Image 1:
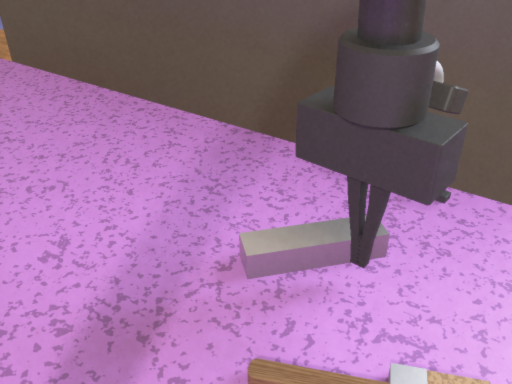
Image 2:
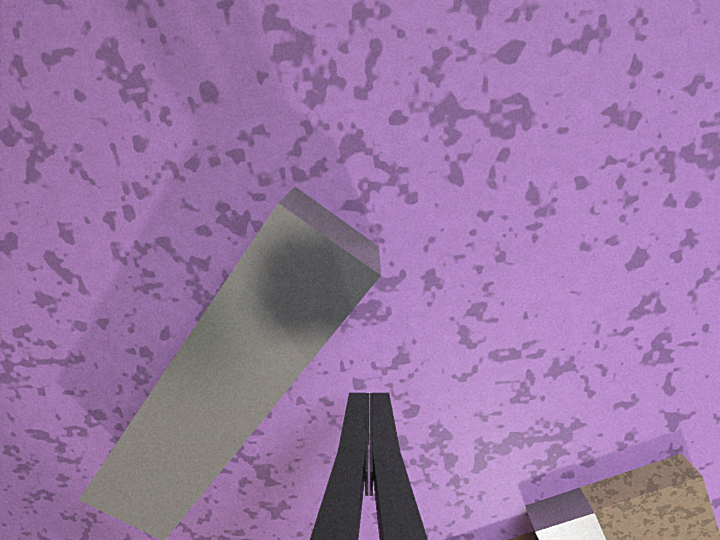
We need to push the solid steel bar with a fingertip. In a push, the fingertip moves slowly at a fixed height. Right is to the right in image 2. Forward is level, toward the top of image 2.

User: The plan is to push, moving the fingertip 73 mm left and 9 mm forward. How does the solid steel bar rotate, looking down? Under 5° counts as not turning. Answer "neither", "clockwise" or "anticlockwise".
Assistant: anticlockwise
